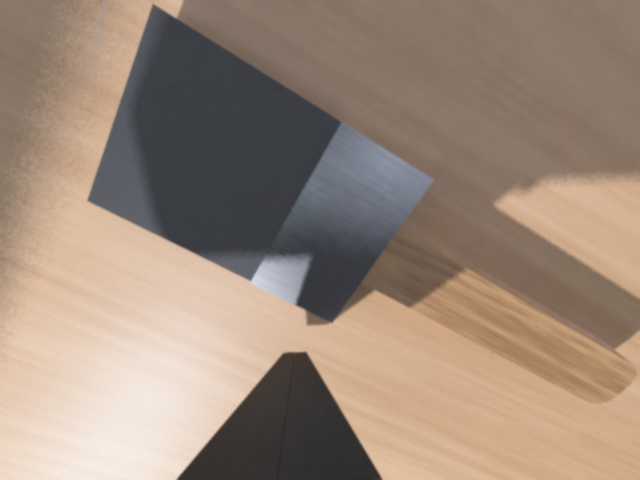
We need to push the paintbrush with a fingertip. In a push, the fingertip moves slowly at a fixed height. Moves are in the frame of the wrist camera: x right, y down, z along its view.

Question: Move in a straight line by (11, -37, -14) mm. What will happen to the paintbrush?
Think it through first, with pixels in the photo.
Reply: The push goes from (295, 358) to (332, 241).
In the photo, it goes mostly up.
The center of mass is at (361, 240).
The push's line passes left of the center of mass.
Pushing up, left of the center of mass, turns it clockwise.
Answer: It slides, and turns clockwise by about 10° (seen from above).
